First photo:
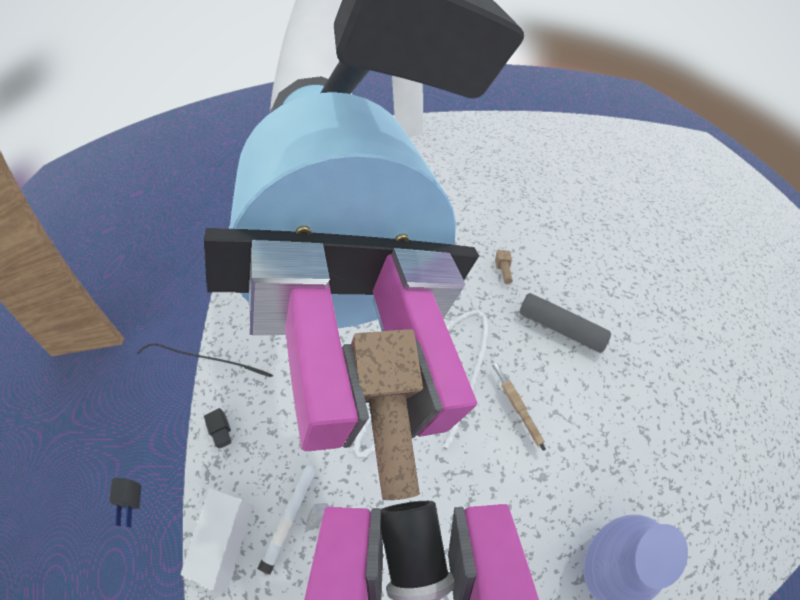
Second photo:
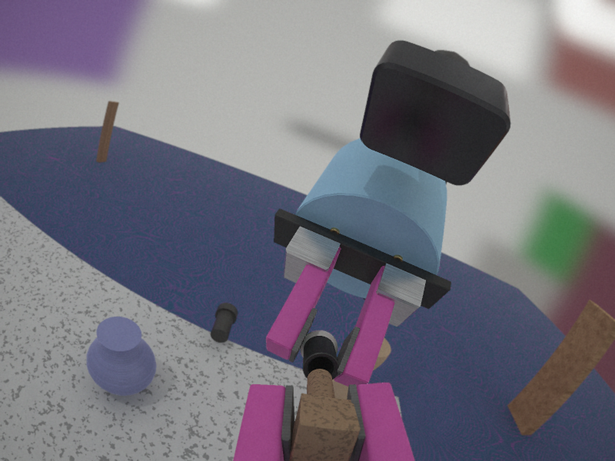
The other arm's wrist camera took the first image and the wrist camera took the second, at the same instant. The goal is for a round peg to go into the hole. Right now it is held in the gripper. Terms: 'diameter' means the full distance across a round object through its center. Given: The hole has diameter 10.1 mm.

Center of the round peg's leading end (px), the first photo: (401, 496)
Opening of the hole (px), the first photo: (406, 506)
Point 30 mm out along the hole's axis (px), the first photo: (386, 388)
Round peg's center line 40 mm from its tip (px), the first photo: (379, 345)
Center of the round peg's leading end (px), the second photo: (319, 379)
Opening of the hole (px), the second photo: (320, 368)
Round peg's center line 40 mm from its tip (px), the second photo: (323, 445)
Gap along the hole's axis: 2 mm
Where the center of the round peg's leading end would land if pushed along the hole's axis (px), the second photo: (319, 377)
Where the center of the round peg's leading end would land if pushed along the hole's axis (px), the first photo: (402, 504)
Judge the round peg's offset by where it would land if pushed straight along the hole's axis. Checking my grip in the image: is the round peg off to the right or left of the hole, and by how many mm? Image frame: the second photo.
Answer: Left, 1 mm
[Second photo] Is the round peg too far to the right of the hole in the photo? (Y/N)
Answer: N
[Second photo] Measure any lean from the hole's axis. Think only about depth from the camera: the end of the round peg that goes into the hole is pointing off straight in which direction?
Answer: Away from the camera
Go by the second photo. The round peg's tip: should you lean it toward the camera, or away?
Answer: toward
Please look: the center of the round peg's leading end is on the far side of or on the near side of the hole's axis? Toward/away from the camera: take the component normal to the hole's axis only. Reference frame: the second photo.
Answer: Far side
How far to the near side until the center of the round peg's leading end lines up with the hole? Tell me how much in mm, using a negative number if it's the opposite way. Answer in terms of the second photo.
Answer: 4
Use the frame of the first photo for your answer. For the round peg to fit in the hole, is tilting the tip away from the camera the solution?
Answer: No
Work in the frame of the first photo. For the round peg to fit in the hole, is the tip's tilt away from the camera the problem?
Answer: Yes
